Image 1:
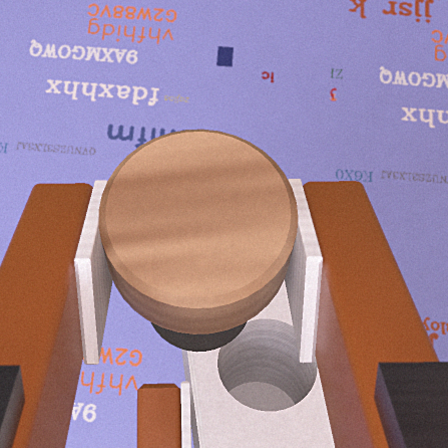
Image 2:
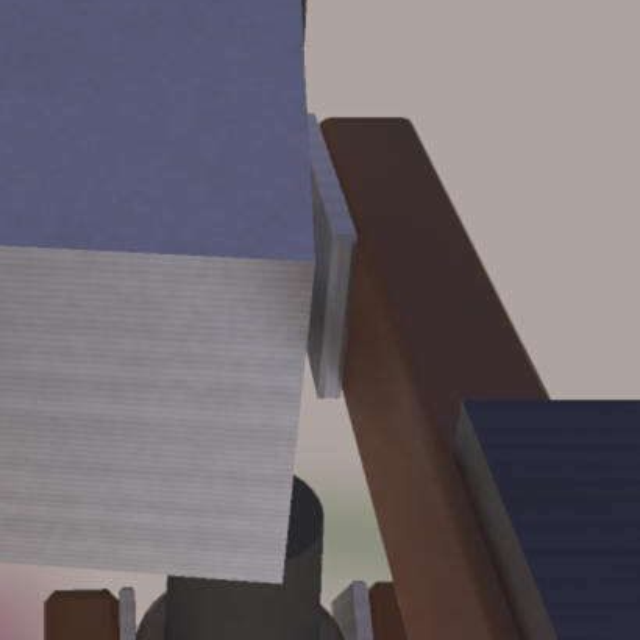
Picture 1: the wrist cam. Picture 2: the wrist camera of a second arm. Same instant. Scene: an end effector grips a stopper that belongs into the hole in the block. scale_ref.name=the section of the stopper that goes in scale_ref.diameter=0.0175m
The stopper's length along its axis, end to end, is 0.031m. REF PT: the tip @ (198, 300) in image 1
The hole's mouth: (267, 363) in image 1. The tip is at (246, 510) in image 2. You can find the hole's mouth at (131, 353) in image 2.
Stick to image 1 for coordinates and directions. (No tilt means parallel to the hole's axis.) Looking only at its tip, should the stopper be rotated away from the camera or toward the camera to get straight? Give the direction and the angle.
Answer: Toward the camera, 7.8°
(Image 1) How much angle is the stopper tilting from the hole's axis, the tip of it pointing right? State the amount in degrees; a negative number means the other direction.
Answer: -0.8
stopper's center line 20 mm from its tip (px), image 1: (198, 248)
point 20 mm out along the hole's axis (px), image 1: (275, 312)
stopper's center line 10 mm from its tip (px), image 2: (243, 579)
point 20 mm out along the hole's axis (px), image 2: (132, 493)
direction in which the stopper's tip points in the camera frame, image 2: [-0.02, -0.89, -0.46]
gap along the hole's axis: 24 mm
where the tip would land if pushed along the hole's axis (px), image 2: (258, 348)
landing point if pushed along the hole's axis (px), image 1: (199, 362)
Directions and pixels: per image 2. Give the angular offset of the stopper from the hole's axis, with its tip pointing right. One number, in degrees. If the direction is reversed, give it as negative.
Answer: -0.8
